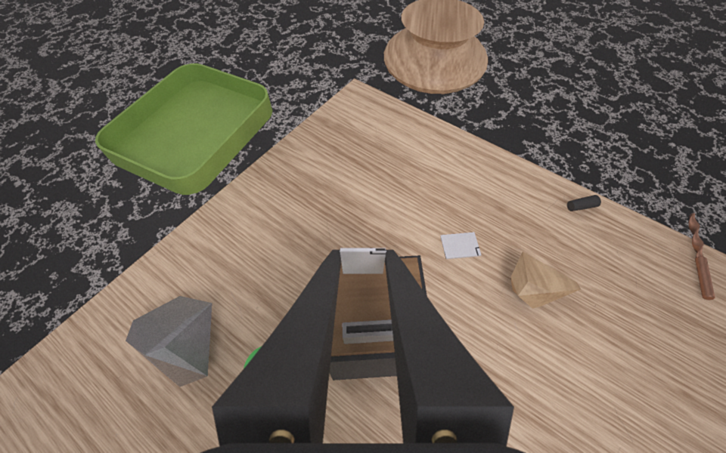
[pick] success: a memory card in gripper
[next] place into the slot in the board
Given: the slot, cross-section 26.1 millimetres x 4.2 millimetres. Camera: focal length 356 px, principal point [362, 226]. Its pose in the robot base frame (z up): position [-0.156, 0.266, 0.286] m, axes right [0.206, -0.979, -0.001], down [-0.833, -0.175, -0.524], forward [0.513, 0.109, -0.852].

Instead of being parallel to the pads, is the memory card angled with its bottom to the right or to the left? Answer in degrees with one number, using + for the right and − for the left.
0
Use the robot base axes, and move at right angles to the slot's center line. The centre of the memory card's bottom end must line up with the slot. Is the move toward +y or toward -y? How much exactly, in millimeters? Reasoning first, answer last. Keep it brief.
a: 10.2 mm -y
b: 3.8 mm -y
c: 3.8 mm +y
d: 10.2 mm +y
Move to the right ≈ 4.4 mm, along [0.18, -0.98, 0.00]
Move away from the viewer ≈ -32.8 mm, along [0.98, 0.18, 0.00]
y: 4.4 × -0.98 + -32.8 × 0.18 = -10.2 mm
Final answer: a
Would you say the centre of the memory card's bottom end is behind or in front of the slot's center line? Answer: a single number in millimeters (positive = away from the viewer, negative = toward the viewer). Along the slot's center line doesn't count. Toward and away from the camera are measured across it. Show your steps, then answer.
Bottom at [363, 272], slot at [369, 328]
Gap along the axis ≈ 4.1 mm
Pushed straight in, it lands at [363, 274]
Its miss has a component of 53.4 px away from the viewer
Scale that way ≈ 1.63 px/mm
Offset = 53.4 / 1.63 = 32.8 mm
Final answer: 32.8
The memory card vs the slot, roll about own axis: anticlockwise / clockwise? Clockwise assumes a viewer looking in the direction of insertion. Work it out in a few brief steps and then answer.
Across its bottom, its midline runs from [343, 272] to [382, 272]
Matched to the slot, that would run from [343, 273] to [382, 270]
So it's rolled about 4° clockwise
Final answer: clockwise
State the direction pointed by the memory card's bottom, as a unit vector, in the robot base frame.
[0.05, 0.01, -1.00]
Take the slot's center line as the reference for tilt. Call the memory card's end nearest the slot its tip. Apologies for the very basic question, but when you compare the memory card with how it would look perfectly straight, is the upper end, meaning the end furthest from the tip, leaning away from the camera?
No
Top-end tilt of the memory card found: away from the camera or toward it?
The top end is tilted 3° toward the camera.
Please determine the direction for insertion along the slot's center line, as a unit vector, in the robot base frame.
[0.00, 0.00, -1.00]
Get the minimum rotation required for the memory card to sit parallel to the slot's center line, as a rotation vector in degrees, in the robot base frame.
[-1, 3, 0]
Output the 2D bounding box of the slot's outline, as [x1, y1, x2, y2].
[346, 323, 392, 333]
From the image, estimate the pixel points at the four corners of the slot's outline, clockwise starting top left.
[346, 326], [392, 323], [392, 330], [346, 333]
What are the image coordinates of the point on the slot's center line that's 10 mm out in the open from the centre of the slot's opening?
[369, 323]
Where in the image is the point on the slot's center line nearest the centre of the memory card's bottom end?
[369, 326]
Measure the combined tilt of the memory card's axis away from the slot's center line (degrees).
3°
